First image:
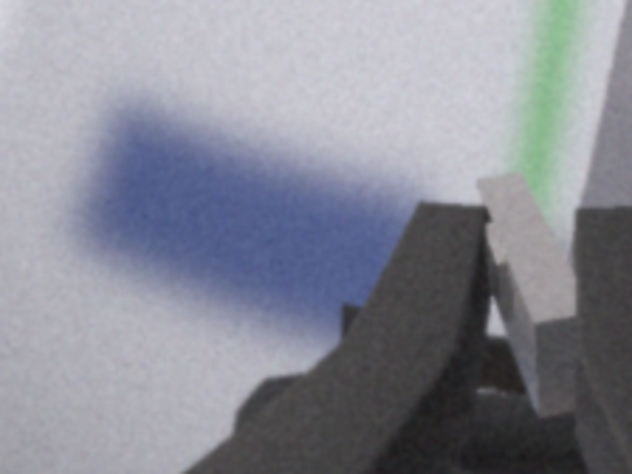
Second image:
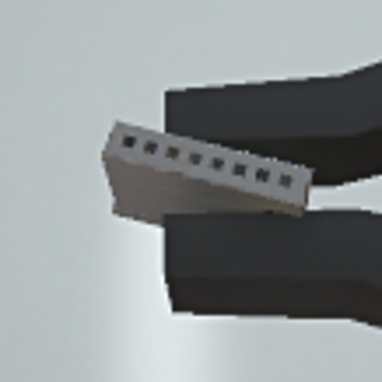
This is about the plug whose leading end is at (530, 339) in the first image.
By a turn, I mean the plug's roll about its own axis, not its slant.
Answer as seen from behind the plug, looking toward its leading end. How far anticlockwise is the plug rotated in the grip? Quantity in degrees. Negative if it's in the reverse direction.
18
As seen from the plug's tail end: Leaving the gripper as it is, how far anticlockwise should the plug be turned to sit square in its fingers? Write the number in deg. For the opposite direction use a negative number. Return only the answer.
-18
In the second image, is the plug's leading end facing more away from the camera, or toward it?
toward
